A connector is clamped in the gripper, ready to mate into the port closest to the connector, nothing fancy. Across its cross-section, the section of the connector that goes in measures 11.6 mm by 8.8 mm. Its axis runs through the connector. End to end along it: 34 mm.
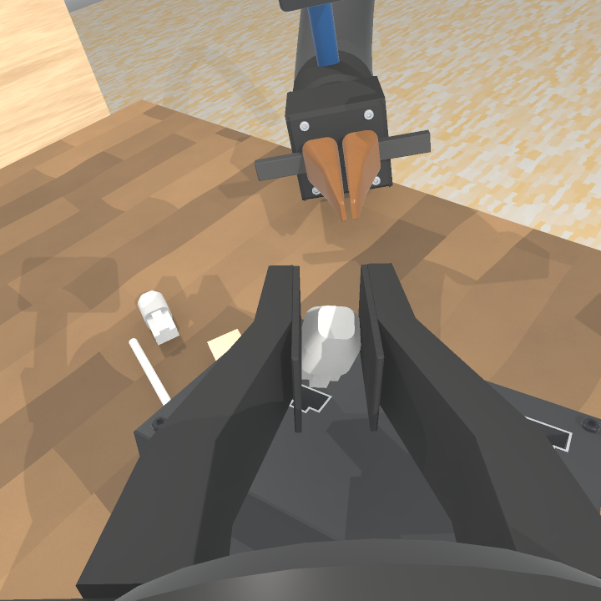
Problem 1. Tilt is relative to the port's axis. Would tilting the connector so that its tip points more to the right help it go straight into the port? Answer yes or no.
yes
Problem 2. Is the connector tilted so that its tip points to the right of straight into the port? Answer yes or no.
no
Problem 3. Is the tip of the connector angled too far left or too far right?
Too far left
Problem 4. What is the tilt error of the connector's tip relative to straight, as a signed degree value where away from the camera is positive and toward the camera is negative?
+31°
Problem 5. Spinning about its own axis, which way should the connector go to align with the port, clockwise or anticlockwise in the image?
It should go clockwise.
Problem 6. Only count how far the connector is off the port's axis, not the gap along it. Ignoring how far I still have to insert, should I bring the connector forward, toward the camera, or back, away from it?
I should bring it back.
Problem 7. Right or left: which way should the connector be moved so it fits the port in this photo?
left
